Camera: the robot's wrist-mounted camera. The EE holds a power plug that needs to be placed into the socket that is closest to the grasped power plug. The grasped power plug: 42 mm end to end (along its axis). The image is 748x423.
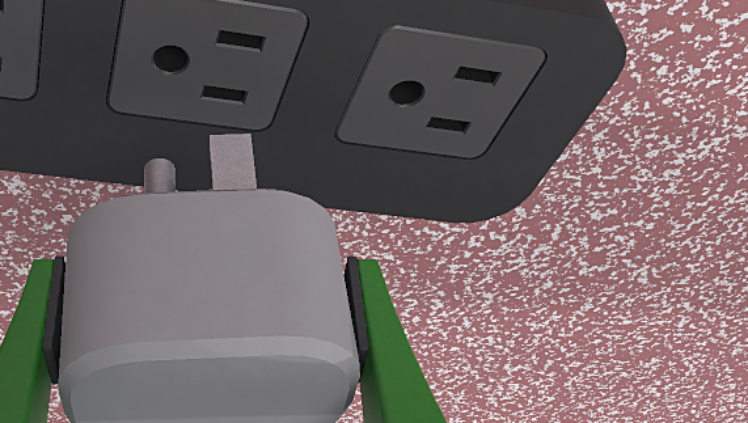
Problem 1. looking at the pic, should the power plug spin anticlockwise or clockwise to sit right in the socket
clockwise
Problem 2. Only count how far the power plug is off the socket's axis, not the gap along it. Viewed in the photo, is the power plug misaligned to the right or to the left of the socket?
Left
